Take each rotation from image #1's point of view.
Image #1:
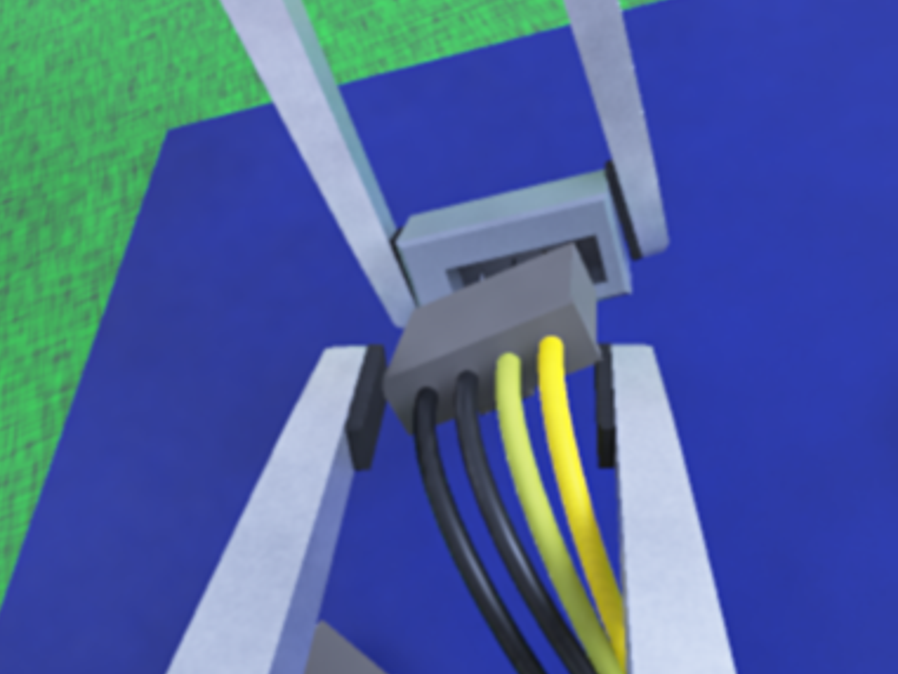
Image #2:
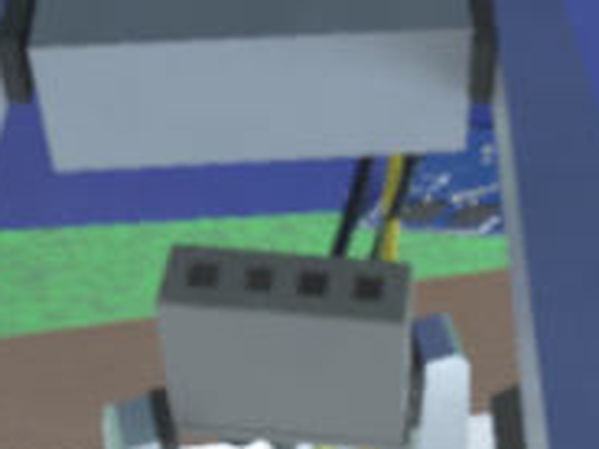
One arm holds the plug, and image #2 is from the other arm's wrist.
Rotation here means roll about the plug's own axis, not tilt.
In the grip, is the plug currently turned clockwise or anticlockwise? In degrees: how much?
23.7° anticlockwise
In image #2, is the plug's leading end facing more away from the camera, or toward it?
toward
